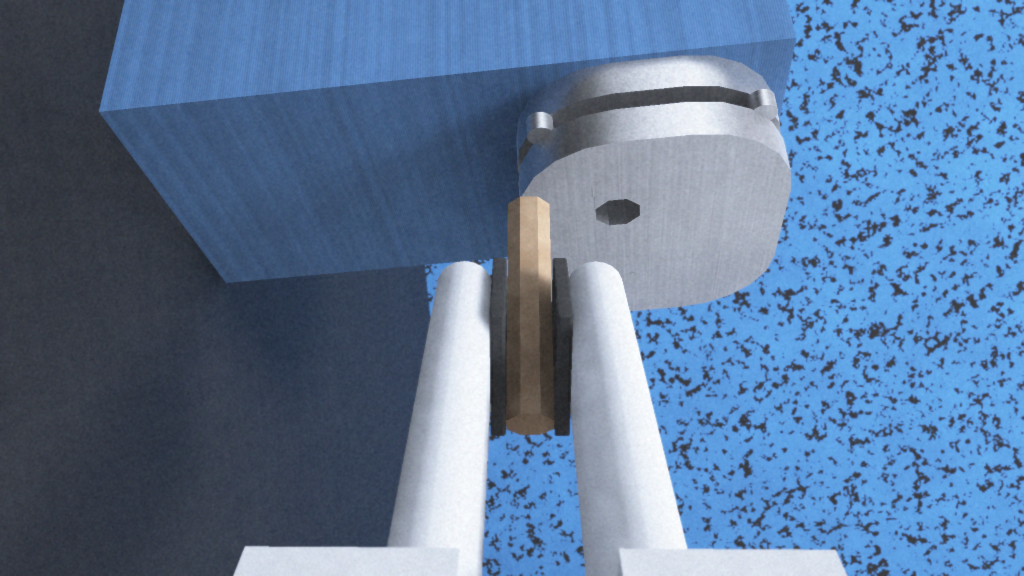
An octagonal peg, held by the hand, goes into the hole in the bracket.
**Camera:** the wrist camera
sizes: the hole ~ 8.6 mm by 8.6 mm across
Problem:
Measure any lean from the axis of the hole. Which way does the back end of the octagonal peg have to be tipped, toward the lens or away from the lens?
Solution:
Away from the lens

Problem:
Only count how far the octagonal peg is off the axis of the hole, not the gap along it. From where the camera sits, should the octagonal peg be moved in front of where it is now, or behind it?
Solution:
behind

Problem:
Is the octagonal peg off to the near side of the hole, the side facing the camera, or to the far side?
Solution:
near

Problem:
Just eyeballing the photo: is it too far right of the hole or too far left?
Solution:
It's too far left.

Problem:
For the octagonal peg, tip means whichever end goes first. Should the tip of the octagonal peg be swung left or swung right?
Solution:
It should be swung left.

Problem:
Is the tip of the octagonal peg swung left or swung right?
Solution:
It's swung right.
